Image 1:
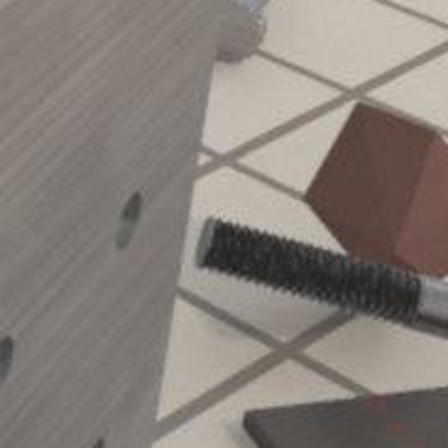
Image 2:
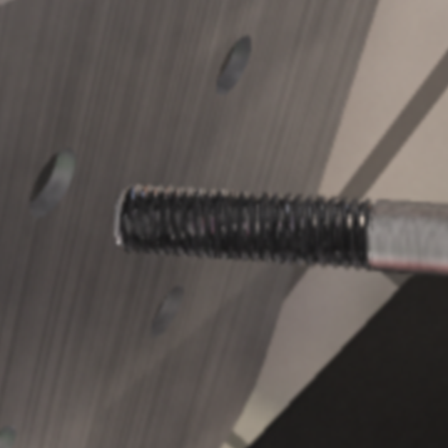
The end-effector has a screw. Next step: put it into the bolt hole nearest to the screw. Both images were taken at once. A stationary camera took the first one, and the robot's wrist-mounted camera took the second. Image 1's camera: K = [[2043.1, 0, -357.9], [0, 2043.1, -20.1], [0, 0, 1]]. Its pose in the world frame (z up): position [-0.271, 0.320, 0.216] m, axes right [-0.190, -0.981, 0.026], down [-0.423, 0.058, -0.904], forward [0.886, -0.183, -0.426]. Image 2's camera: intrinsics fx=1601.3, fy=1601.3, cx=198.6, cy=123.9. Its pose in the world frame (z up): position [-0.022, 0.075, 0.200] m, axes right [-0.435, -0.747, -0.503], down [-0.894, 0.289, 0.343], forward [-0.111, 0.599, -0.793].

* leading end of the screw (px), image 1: (202,241)
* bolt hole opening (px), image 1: (128,221)
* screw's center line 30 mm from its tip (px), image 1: (417,302)
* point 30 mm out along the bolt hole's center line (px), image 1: (339,292)
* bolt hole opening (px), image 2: (53,182)
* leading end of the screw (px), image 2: (127,217)
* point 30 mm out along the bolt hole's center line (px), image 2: (272,302)
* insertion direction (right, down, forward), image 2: [-0.84, -0.43, 0.34]
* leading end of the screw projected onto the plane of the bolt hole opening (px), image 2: (53,177)
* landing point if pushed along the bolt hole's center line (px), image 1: (131,217)
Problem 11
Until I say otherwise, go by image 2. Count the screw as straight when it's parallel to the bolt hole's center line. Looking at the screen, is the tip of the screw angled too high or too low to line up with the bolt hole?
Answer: Too low
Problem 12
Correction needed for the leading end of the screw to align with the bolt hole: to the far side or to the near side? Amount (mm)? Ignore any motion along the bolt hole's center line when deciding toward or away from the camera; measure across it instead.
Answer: far side, 0.7 mm
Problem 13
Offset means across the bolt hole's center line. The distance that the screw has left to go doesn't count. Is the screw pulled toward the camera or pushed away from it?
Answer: pulled
